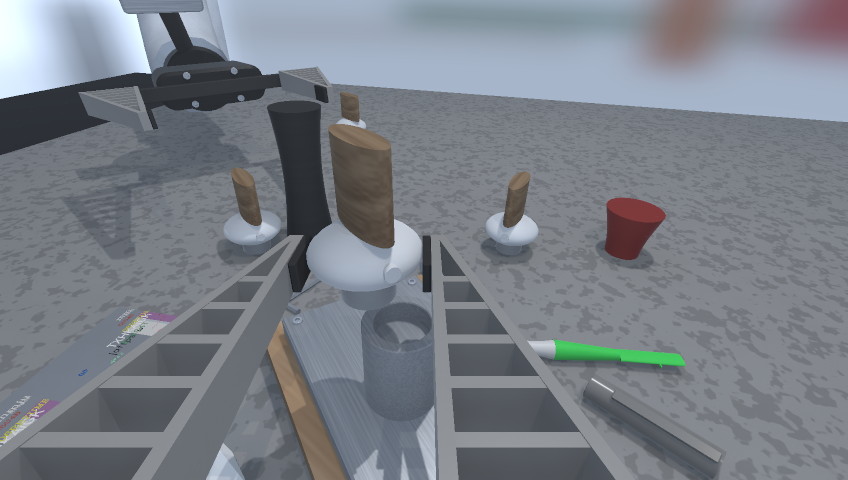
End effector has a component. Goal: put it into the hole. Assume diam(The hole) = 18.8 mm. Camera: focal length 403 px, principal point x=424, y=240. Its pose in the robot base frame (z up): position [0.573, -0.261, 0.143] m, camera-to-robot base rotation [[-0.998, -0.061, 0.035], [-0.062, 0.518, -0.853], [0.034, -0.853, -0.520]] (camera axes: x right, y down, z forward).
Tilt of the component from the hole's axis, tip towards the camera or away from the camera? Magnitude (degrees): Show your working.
Tip at x=369, y=294
30 mm back along its center line: x=362, y=205
If it were straight, that would be at x=365, y=208
The difference has a component of 3.2 px away from the camera
At about 1.64 px/mm, that's 3.2 / 1.64 = 2.0 mm
Its back end leans asin(2.0 / 30) = 4° that way, so its tip points towards the camera
Final answer: 4° towards
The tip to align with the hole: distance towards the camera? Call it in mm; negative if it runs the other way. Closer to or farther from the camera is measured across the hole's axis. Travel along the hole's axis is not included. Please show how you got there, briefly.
Tip at x=369, y=294, hole at x=402, y=321
Gap along the axis ≈ 9.3 mm
Pushed straight in, it lands at x=370, y=316
Its miss has a component of 5.7 px away from the camera
Scale that way ≈ 2.13 px/mm
Offset = 5.7 / 2.13 = 2.7 mm
Final answer: 2.7
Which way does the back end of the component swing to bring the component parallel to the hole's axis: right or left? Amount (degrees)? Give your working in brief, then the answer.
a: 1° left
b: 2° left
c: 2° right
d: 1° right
Tip at x=369, y=294
30 mm back along its center line: x=362, y=205
If it were straight, that would be at x=365, y=208
The difference has a component of 3.0 px left
At about 3.67 px/mm, that's 3.0 / 3.67 = 0.8 mm
Its back end leans asin(0.8 / 30) = 2° that way, so its tip points right
Final answer: c
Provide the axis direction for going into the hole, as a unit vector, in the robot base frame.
[0.00, 0.00, -1.00]
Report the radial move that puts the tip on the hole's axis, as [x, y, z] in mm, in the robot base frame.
[-10.5, 1.0, 0.0]
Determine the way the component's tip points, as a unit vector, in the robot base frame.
[-0.04, 0.06, -1.00]
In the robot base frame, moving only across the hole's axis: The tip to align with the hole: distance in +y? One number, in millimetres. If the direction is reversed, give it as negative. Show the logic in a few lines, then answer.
Move right ≈ 10.3 mm, along [-0.99, -0.15, 0.00]
Move away from the camera ≈ -2.7 mm, along [0.15, -0.99, 0.00]
y: 10.3 × -0.15 + -2.7 × -0.99 = 1.1 mm
Final answer: 1.1
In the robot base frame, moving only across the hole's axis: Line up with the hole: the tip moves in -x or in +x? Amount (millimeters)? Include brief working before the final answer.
Move right ≈ 10.3 mm, along [-0.99, -0.15, 0.00]
Move away from the camera ≈ -2.7 mm, along [0.15, -0.99, 0.00]
x: 10.3 × -0.99 + -2.7 × 0.15 = -10.6 mm
Final answer: 10.6 mm -x
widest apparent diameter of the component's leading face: 52 px
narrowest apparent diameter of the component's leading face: 30 px
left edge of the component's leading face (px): x=343, y=295
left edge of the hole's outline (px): x=372, y=322
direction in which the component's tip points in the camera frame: [0.00, 0.88, 0.47]
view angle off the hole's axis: 47°
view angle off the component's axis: 55°
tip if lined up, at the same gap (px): x=402, y=298
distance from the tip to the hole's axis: 10.6 mm
